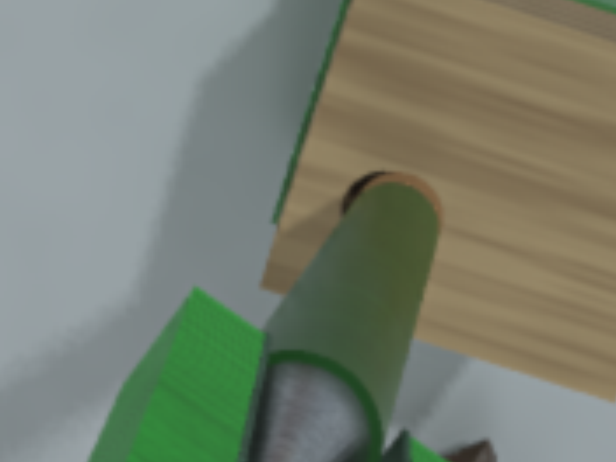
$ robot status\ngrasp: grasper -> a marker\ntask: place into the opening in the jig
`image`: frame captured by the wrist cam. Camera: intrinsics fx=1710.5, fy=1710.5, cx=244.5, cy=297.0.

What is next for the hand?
Tilt the marker's tail end 3 degrees to the right and 7 degrees toward the bottom of the picture, pivoting on its leading end. Shift the marker 2 mm to the left and 2 mm toward the bottom of the picture. Then push it straight in.
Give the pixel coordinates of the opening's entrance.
x=385, y=215
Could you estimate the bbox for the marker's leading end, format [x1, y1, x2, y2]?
[361, 178, 436, 253]
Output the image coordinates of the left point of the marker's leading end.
x=361, y=214
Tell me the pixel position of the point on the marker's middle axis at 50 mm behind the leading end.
x=372, y=270
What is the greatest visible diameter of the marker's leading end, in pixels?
75 px
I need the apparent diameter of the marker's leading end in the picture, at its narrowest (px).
74 px
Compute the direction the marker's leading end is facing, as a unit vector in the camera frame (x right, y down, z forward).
[0.15, -0.17, 0.97]
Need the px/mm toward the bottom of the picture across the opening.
6.5
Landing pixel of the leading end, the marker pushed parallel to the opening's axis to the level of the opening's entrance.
x=398, y=199
